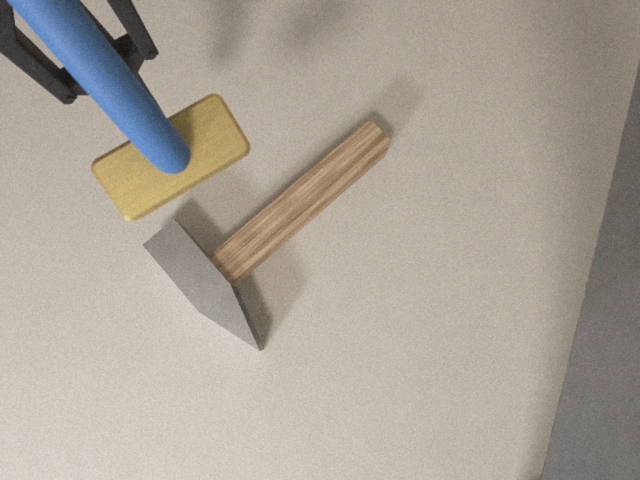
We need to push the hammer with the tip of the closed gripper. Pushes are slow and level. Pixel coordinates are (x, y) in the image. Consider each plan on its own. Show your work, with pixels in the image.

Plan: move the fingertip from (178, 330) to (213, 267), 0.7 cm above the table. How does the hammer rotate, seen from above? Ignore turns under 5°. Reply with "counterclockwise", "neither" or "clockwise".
Center of mass: (211, 273)
Looking along the push, its line passes 0.3 cm left of the center of mass.
That leaves almost no lever to turn it.
Answer: neither

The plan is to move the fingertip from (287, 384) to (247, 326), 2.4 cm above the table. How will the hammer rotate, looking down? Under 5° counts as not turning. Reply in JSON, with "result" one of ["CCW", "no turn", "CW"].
Center of mass: (211, 273)
Looking along the push, its line passes 0.1 cm right of the center of mass.
That leaves almost no lever to turn it.
Answer: {"result": "no turn"}

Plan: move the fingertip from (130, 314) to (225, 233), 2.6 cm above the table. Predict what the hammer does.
Center of mass: (211, 273)
Looking along the push, its line passes 1.4 cm left of the center of mass.
Pushing on the left turns it clockwise.
Answer: It slides, and turns clockwise by about 45° (seen from above).

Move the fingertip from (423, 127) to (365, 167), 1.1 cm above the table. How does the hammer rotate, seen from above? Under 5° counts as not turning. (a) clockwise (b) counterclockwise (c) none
Center of mass: (211, 273)
The line of the push goes through the center of mass.
That leaves almost no lever to turn it.
Answer: c
